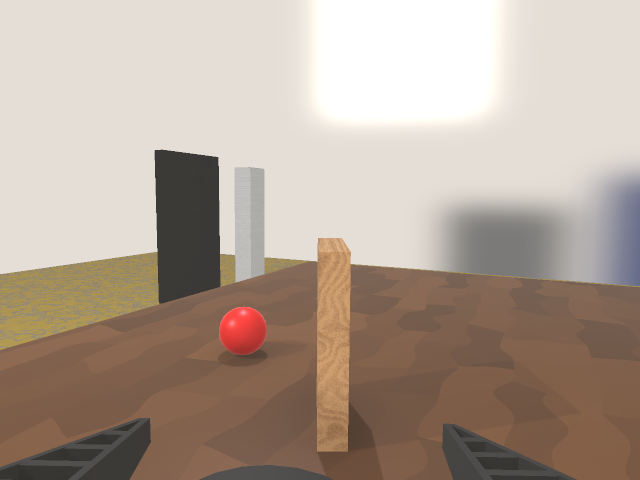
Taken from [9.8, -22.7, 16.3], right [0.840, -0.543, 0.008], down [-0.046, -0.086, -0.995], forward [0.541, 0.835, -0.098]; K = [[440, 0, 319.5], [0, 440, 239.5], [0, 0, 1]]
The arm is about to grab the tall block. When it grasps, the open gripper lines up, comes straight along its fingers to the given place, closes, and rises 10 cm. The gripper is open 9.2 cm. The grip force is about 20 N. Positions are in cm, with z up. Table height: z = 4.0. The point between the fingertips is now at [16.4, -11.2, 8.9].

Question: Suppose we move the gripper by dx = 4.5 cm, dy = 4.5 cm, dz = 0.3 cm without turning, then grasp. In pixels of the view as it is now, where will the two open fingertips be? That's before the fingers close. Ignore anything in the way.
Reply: [232, 351] and [434, 354]

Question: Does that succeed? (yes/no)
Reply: no

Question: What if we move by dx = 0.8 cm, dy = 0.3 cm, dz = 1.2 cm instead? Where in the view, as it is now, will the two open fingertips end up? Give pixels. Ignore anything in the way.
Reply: [173, 383] and [454, 388]

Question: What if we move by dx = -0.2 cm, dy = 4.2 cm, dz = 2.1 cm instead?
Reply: [120, 331] and [356, 335]

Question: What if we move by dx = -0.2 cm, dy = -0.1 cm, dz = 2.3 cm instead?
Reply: [141, 362] and [443, 367]
